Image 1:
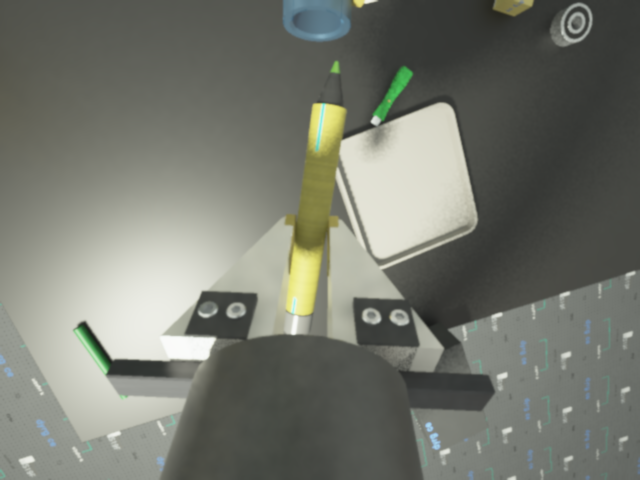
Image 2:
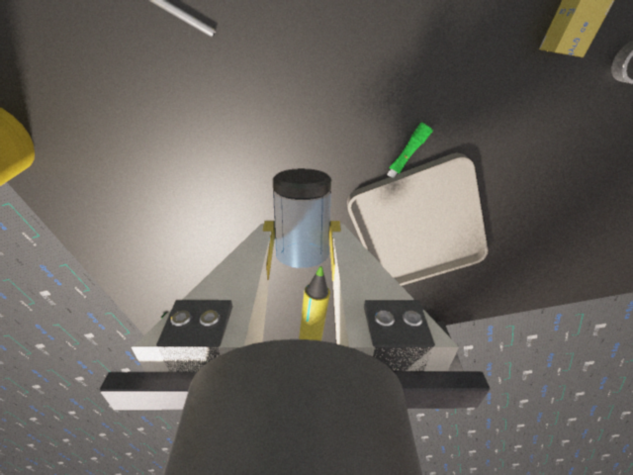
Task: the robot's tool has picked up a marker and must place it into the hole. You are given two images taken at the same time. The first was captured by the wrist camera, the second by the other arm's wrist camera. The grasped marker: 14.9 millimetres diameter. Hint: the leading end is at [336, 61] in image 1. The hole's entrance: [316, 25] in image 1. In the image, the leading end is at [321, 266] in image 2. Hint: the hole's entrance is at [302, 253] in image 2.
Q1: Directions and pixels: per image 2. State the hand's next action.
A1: Swing the marker's back end 5° right and 8° closer to the camera, pivoting on its leading end. Move the marker 10 mm left and 5 mm closer to the camera. Then slide it straight in.
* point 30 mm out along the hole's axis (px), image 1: [313, 103]
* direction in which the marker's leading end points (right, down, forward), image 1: [0.15, -0.96, -0.25]
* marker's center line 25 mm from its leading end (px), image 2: [316, 299]
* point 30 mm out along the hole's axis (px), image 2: [302, 300]
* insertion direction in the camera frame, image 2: [0.01, -0.88, -0.47]
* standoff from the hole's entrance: 11 mm
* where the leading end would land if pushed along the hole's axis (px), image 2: [321, 249]
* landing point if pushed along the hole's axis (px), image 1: [338, 34]
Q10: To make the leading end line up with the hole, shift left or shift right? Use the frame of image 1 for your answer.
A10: left
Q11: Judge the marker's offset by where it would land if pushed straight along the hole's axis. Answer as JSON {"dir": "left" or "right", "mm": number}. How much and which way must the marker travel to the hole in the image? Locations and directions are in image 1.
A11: {"dir": "left", "mm": 9}
